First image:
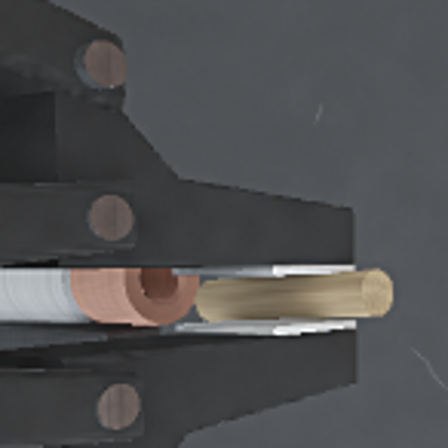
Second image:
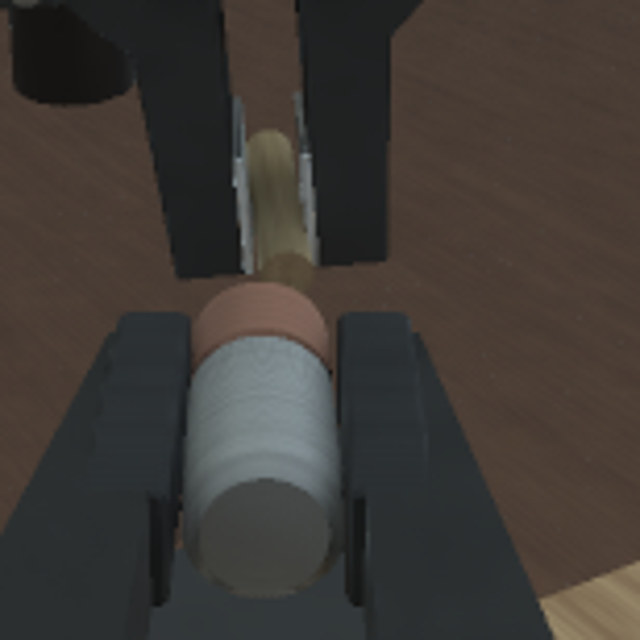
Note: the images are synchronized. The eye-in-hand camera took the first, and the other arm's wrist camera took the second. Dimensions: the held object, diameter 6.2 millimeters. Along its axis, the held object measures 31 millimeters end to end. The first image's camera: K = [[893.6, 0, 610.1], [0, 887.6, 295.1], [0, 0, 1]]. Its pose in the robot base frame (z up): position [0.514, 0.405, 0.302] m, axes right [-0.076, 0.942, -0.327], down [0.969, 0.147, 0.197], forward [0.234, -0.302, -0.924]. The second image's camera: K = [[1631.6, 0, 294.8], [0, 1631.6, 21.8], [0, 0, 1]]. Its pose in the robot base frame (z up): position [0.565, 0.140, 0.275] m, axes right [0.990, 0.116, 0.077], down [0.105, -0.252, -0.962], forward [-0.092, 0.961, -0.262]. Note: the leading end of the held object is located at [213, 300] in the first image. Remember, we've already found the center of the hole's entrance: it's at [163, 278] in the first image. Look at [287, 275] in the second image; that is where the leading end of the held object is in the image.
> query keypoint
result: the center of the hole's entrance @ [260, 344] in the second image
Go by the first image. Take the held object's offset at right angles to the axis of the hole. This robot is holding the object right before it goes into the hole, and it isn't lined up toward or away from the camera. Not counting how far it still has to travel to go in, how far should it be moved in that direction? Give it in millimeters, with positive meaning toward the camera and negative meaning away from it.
-2.1 mm
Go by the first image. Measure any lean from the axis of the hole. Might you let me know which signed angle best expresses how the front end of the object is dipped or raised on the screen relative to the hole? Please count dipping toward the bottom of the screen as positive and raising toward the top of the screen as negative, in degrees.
+2°
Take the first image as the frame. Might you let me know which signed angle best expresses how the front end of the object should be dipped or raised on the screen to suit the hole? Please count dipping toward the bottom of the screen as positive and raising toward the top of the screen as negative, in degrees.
-2°
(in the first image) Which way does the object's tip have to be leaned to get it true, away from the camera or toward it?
Toward
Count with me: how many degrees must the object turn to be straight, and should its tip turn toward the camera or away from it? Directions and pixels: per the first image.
7 degrees, toward the camera.
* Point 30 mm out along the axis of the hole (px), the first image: [325, 277]
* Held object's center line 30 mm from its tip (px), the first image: [370, 293]
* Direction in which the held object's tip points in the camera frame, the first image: [-0.89, 0.04, 0.44]
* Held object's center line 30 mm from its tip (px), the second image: [268, 155]
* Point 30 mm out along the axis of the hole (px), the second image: [257, 232]
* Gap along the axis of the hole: 11.7 mm
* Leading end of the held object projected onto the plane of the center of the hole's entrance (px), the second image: [290, 322]
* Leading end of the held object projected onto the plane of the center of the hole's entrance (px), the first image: [152, 300]
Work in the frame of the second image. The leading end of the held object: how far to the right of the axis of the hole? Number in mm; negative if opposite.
+3.3
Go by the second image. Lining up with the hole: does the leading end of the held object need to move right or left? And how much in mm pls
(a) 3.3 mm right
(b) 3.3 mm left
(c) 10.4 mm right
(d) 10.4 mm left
b
